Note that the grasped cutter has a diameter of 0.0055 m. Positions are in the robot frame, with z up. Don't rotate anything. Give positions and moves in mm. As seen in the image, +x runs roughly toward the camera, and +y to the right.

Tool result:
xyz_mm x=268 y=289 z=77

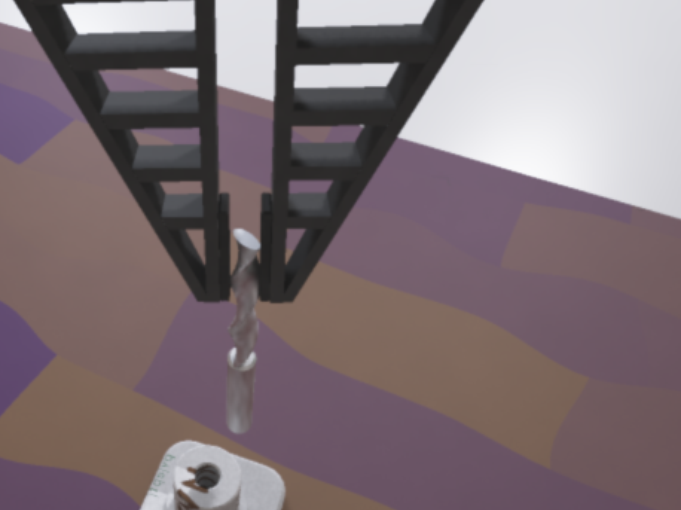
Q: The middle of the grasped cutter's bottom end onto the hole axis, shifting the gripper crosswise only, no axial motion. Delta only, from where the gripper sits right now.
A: x=8 y=-6 z=0
